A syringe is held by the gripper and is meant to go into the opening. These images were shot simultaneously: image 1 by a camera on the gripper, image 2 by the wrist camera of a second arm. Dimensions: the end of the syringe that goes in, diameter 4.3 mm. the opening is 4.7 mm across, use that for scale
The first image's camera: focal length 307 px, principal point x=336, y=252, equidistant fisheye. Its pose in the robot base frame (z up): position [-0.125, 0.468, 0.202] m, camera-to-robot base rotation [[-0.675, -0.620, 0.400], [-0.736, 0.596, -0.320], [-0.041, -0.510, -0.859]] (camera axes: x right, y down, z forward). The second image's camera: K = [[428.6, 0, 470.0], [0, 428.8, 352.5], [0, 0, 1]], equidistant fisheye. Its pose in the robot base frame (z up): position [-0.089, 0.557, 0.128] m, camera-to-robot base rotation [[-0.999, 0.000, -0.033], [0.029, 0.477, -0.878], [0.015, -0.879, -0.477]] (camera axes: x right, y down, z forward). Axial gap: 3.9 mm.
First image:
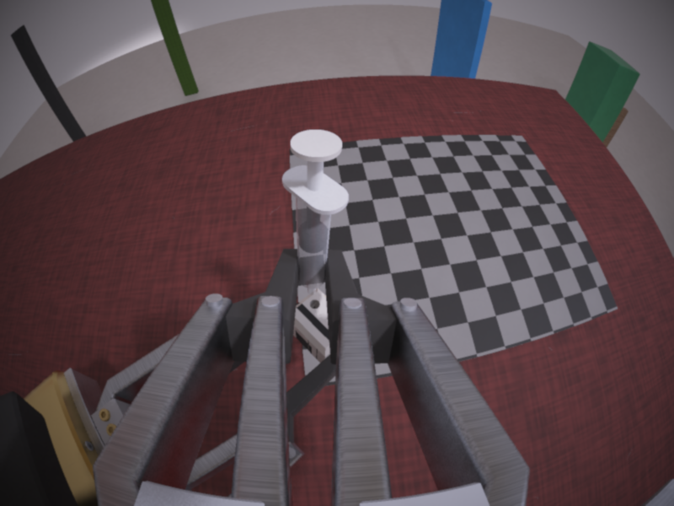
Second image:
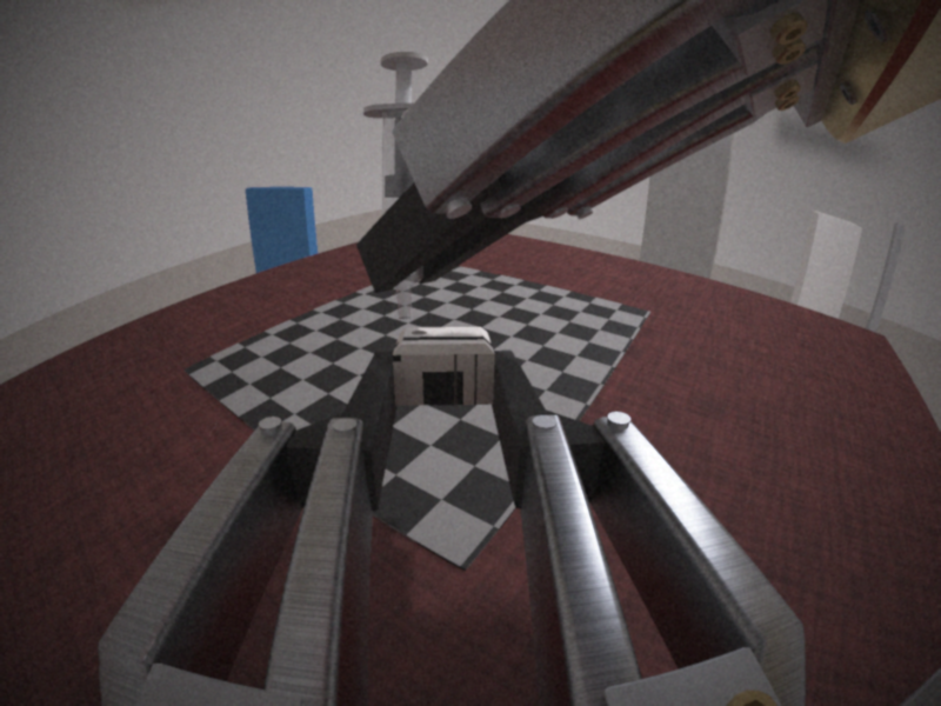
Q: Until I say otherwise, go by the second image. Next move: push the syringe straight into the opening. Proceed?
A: No. Shift the syringe 0.40 cm right and 0.20 cm toward the camera. Then guide it straight in.
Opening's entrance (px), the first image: x=314, y=304
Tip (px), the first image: x=311, y=291
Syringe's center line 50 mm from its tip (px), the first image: x=313, y=211
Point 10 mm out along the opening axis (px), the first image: x=315, y=293
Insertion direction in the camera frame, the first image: [-0.08, 0.60, 0.80]
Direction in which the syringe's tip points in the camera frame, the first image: [-0.08, 0.60, 0.80]
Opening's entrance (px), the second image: x=418, y=332
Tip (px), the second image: x=404, y=318
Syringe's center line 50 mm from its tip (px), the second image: x=402, y=143
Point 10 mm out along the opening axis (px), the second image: x=418, y=298
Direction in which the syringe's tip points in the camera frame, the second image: [-0.01, 0.94, 0.33]
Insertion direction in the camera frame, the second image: [-0.01, 0.94, 0.33]
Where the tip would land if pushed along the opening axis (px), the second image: x=405, y=331
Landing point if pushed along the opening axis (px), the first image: x=311, y=295
